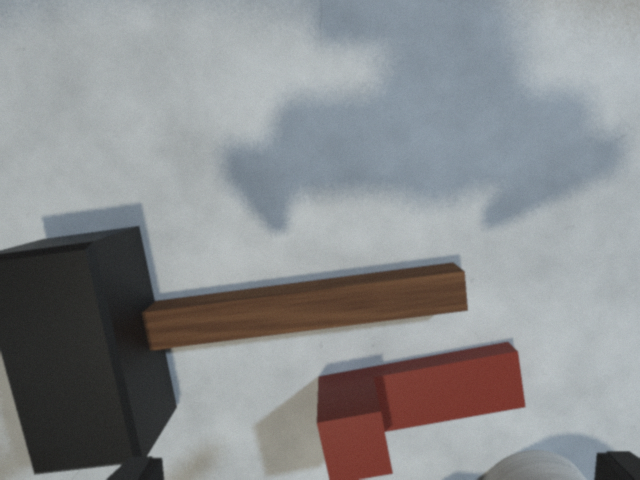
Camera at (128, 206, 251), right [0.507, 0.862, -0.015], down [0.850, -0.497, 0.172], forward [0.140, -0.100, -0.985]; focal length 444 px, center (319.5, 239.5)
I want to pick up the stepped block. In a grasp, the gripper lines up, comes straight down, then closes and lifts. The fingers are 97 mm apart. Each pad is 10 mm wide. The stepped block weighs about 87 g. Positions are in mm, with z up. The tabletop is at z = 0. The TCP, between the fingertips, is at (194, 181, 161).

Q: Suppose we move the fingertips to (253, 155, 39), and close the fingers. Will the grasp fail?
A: No

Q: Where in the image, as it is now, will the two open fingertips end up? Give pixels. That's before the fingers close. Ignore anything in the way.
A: (269, 424) and (455, 422)

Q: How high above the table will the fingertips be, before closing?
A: 39 mm

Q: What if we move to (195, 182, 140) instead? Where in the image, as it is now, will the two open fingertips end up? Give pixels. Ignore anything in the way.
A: (196, 423) and (553, 419)
